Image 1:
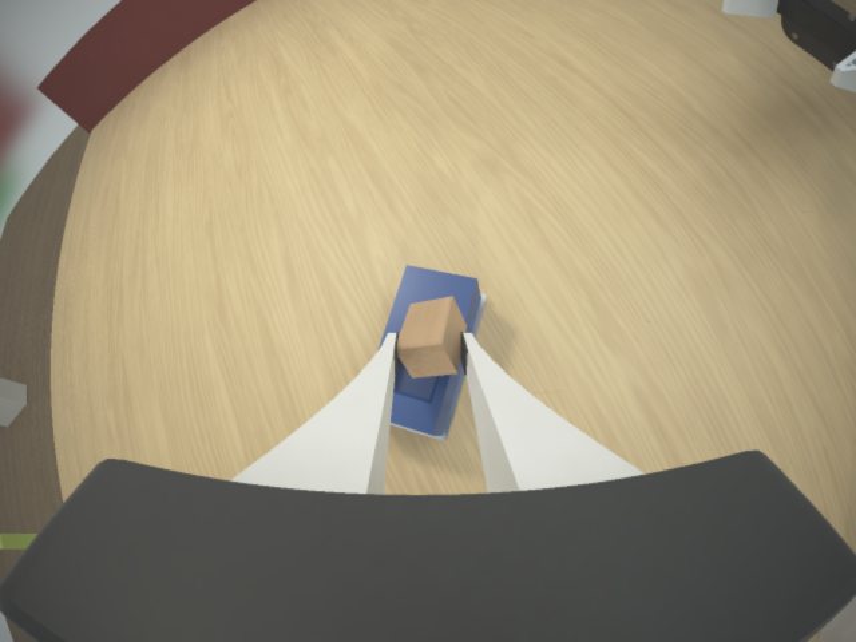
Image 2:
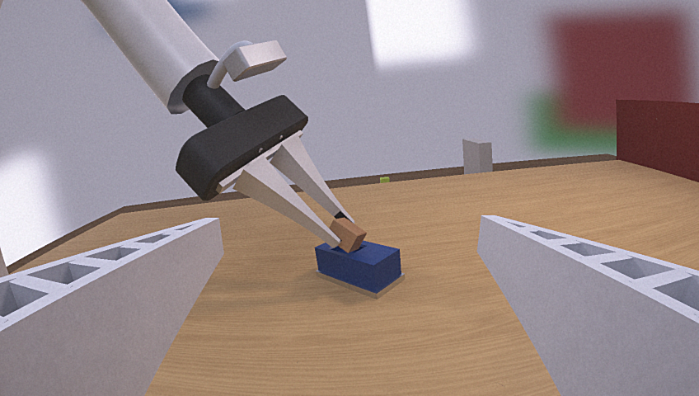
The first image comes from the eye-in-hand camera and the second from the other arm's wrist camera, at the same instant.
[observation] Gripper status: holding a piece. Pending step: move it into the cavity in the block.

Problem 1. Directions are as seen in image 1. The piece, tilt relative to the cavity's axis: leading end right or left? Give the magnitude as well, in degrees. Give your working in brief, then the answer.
Leading end at [441, 352]
20 mm back along its center line: [424, 322]
If it were straight, that would be at [432, 342]
The difference has a component of 9.7 px left
At about 2.27 px/mm, that's 9.7 / 2.27 = 4.3 mm
Its rear end leans asin(4.3 / 20) = 12° that way, so its leading end points right
Final answer: right, 12°
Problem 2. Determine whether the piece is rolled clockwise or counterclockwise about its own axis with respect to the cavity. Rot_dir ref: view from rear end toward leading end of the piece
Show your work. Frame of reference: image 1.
Across its leading end, its midline runs from [421, 354] to [461, 349]
Matched to the cavity, that would run from [423, 350] to [459, 353]
So it's rolled about 14° counterclockwise
Final answer: counterclockwise
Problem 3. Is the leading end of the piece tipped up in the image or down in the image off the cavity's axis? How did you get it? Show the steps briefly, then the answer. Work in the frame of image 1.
Leading end at [441, 352]
20 mm back along its center line: [424, 322]
If it were straight, that would be at [432, 342]
The difference has a component of 22.0 px up in the image
At about 2.22 px/mm, that's 22.0 / 2.22 = 9.9 mm
Its rear end leans asin(9.9 / 20) = 30° that way, so its leading end points down in the image
Final answer: down
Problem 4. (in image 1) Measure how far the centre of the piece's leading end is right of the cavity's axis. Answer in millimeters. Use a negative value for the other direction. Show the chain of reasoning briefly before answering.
Leading end at [441, 352], cavity at [416, 364]
Gap along the axis ≈ 11.0 mm
Pushed straight in, it lands at [445, 357]
Its miss has a component of 28.9 px right
Scale that way ≈ 1.95 px/mm
Offset = 28.9 / 1.95 = 14.8 mm
Final answer: 14.8
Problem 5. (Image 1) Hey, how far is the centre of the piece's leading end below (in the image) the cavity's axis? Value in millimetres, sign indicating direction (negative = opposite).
-3.0
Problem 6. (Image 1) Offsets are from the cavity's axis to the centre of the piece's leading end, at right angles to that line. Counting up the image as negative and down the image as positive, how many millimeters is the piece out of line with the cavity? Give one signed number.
-3.0 mm
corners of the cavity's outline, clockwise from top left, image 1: [404, 331], [445, 341], [428, 399], [386, 386]
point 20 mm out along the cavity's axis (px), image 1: [405, 356]
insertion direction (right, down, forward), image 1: [0.22, 0.31, 0.92]
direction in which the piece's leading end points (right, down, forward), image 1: [0.40, 0.71, 0.58]
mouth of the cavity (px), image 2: [347, 247]
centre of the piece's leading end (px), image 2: [341, 243]
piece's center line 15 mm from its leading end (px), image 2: [348, 230]
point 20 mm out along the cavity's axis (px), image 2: [344, 229]
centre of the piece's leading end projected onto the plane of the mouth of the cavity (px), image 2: [343, 253]
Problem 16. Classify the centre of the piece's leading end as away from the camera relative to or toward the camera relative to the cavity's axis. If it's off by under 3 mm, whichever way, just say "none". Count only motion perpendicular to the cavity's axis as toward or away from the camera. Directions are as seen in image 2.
toward
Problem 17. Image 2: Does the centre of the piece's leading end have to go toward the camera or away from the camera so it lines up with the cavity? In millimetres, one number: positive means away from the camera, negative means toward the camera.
14.3
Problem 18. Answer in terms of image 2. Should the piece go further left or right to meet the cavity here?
right
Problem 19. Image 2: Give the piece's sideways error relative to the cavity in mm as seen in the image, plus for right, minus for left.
-5.0 mm
